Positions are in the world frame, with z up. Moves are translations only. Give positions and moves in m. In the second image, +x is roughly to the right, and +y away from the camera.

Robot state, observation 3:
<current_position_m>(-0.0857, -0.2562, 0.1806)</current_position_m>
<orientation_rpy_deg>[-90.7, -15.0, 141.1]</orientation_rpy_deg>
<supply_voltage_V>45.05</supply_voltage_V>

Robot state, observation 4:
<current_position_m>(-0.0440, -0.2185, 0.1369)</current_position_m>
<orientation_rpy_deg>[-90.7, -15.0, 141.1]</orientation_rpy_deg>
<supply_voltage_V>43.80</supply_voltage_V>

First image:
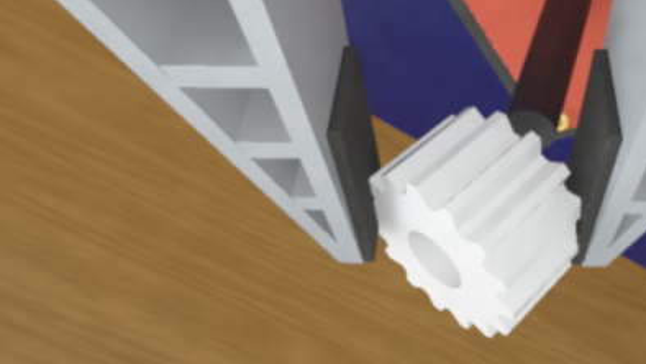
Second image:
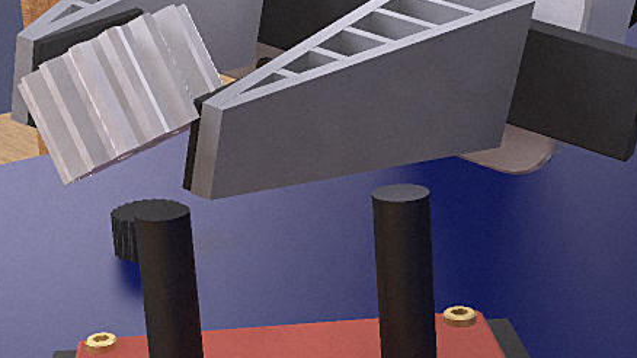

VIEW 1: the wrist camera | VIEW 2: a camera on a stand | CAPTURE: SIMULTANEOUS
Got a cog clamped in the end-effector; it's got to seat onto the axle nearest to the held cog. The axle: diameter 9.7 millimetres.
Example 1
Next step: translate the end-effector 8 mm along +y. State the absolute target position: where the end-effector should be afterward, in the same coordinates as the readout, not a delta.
(-0.0440, -0.2105, 0.1369)
